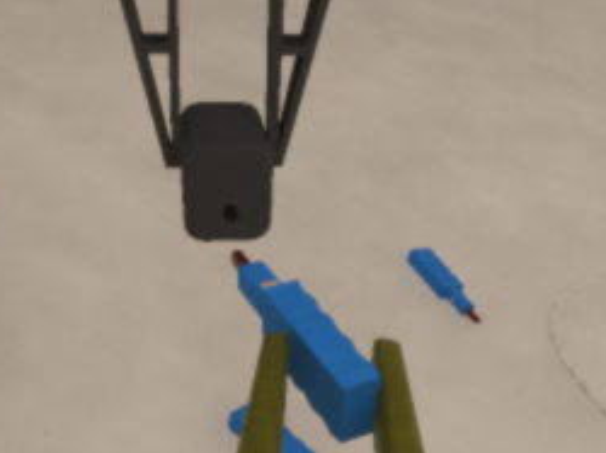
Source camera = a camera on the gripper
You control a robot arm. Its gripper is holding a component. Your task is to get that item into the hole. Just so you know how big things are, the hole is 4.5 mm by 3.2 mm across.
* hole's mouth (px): x=230, y=213
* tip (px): x=236, y=257
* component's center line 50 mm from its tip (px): x=353, y=403
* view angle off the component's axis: 37 degrees
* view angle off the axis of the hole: 29 degrees
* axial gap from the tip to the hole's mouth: 14.3 mm
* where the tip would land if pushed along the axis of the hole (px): x=231, y=223
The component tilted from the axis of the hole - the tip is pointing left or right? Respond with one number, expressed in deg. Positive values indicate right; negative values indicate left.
-17
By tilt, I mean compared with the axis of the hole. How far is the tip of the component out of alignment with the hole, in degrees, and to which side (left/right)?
17 degrees, left
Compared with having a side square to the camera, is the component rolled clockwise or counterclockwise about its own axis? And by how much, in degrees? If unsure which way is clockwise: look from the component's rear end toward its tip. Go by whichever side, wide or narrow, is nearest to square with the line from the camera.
Hard to tell from this view: probably between 46 degrees clockwise and 10 degrees clockwise. A closer look or another angle would help.
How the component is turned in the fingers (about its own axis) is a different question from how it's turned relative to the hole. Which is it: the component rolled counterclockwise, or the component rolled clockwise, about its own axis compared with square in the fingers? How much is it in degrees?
Unclear from this view: probably between 18 degrees clockwise and 17 degrees counterclockwise. A closer look or another angle would help.
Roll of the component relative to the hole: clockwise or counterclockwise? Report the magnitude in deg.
Unclear from this view: probably between 23 degrees clockwise and 12 degrees counterclockwise. A closer look or another angle would help.
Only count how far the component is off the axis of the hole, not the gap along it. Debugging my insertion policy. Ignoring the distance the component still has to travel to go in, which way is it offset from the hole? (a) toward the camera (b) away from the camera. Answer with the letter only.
b
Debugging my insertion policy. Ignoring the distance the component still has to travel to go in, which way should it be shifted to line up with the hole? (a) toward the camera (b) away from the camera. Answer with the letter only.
a
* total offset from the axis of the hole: 2.4 mm
